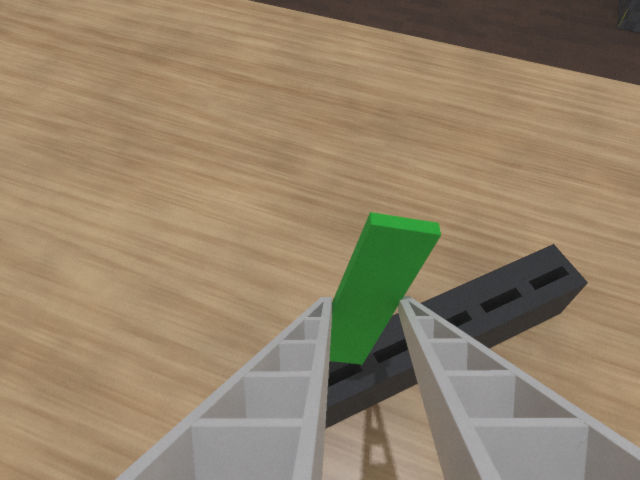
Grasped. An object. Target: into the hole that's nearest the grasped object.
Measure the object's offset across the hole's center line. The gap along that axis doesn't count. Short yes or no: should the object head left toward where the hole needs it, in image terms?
No

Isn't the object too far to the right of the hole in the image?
No

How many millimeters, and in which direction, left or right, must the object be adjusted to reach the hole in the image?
1 mm, right

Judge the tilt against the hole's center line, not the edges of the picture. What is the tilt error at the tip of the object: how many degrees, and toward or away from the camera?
7° toward the camera

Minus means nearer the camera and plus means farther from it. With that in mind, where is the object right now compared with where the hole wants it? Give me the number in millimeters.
+1 mm

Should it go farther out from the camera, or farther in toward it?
Farther in toward the camera, 1 mm.

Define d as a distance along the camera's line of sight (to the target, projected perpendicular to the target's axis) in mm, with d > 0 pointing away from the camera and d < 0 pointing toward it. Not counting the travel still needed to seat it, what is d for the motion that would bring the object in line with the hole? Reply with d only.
-1

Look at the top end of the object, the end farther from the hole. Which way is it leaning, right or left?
Right

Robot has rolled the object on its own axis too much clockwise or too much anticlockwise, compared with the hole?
clockwise

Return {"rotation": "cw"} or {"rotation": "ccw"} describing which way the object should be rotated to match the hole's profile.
{"rotation": "ccw"}

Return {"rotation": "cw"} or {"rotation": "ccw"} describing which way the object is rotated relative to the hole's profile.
{"rotation": "cw"}
